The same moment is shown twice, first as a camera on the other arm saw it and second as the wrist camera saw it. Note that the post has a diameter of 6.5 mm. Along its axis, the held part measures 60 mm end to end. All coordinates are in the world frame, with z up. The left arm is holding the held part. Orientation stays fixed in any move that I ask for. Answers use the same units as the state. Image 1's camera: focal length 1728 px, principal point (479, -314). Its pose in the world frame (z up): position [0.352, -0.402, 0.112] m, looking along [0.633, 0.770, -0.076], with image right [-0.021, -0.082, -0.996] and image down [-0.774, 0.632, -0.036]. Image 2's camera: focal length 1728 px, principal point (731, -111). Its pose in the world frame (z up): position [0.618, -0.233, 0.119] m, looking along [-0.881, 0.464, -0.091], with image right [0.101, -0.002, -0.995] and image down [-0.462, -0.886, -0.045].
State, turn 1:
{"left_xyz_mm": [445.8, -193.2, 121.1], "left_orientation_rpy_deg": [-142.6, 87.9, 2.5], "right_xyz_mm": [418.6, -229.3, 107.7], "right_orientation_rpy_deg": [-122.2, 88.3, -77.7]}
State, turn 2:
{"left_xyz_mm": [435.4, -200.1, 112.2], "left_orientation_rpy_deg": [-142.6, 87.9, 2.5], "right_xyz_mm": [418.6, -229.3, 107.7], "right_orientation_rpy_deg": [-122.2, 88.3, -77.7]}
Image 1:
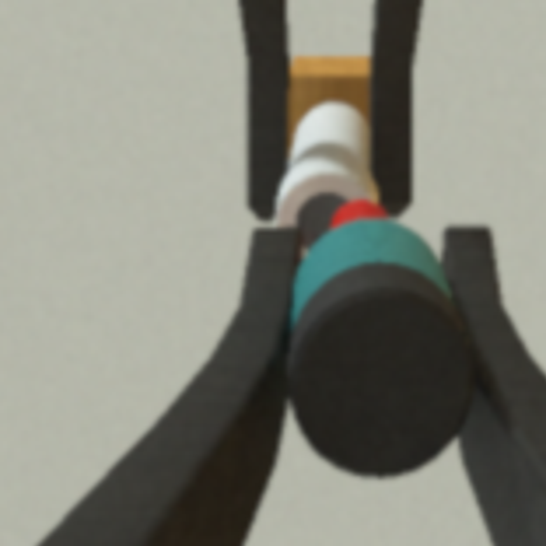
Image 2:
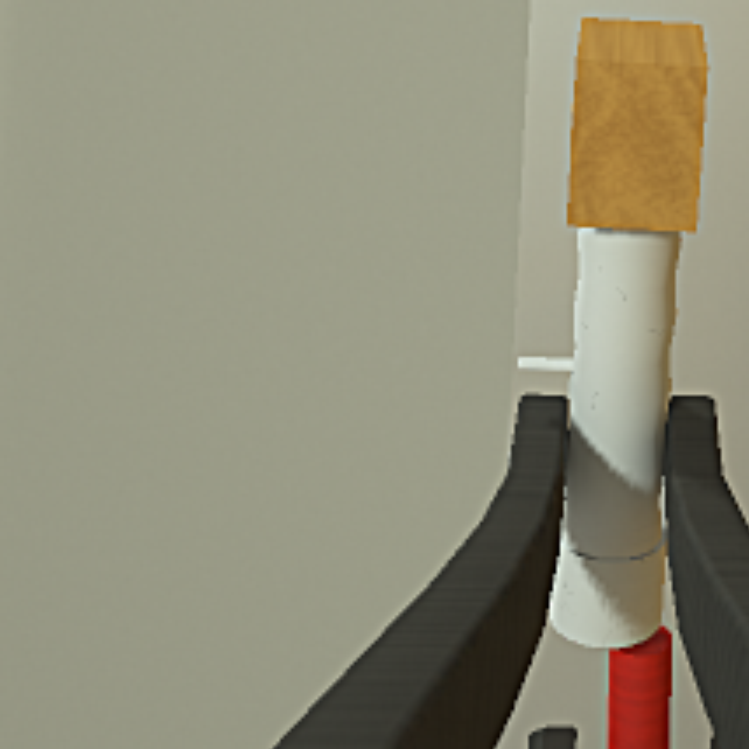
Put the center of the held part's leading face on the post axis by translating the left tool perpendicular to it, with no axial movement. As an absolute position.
[435.4, -200.0, 108.5]
